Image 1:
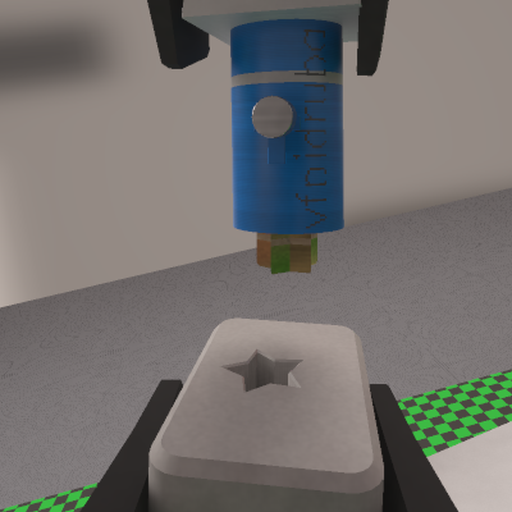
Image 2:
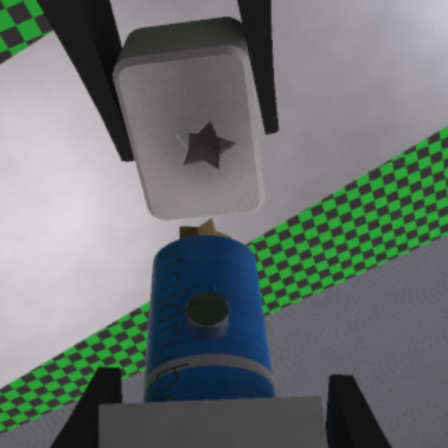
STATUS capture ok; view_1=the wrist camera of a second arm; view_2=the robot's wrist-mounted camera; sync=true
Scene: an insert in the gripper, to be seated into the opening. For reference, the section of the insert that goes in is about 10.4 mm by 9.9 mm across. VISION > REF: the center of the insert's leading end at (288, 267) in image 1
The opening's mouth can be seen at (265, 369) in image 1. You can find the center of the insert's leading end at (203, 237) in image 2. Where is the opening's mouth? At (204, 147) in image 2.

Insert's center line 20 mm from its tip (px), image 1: (287, 147)
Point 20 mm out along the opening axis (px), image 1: (270, 230)
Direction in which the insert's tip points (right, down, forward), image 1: [0.01, 1.00, 0.03]
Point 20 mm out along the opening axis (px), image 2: (201, 214)
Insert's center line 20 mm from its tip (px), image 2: (206, 326)
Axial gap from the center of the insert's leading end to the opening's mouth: 11.1 mm
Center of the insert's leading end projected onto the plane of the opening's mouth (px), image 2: (204, 200)
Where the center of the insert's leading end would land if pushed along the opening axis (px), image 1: (285, 331)

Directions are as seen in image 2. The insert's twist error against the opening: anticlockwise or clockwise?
The twist error is clockwise.

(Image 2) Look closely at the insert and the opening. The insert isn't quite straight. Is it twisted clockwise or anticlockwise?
clockwise

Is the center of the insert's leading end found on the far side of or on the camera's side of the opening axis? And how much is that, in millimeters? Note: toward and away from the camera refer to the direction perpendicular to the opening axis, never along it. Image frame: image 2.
13.3 mm to the far side

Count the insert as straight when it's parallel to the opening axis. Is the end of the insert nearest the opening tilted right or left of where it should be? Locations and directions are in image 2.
left
